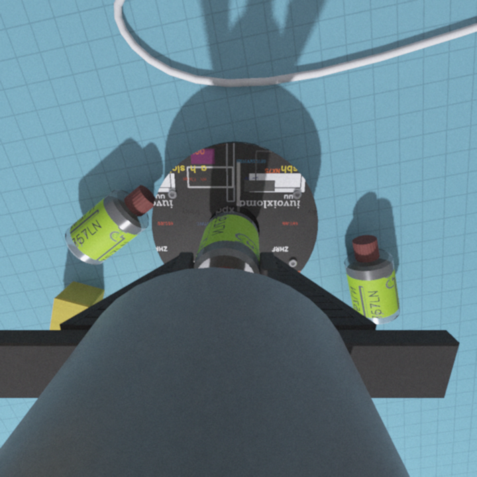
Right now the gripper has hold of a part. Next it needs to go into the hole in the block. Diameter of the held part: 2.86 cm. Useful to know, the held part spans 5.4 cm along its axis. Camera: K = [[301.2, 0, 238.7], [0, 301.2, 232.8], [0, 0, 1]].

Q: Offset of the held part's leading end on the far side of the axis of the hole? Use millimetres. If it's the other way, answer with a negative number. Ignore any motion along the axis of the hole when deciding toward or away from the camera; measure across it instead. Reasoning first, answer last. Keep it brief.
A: Leading end at (231, 234), hole at (233, 231)
Gap along the axis ≈ 10.0 mm
Pushed straight in, it lands at (232, 229)
Its miss has a component of 2.0 px to the near side
Scale that way ≈ 1.68 px/mm
Offset = 2.0 / 1.68 = 1.2 mm
=> -1.2
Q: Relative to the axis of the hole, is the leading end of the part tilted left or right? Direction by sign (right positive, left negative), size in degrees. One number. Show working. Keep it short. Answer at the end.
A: Leading end at (231, 234)
30 mm back along its center line: (227, 265)
If it were straight, that would be at (229, 257)
The difference has a component of 1.9 px left
At about 2.26 px/mm, that's 1.9 / 2.26 = 0.8 mm
Its rear end leans asin(0.8 / 30) = 2° that way, so its leading end points right
=> +2
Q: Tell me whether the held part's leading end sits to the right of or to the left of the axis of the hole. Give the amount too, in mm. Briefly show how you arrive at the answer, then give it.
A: Leading end at (231, 234), hole at (233, 231)
Gap along the axis ≈ 10.0 mm
Pushed straight in, it lands at (232, 229)
Its miss has a component of 1.4 px left
Scale that way ≈ 1.77 px/mm
Offset = 1.4 / 1.77 = 0.8 mm
=> left, 0.8 mm
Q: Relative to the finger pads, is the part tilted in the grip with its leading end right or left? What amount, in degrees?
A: right, 2°
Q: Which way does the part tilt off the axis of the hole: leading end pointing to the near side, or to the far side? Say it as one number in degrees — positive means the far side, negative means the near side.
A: -8
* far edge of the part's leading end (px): (230, 254)
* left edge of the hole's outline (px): (207, 229)
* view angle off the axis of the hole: 18°
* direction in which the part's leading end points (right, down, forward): [0.04, -0.44, 0.90]
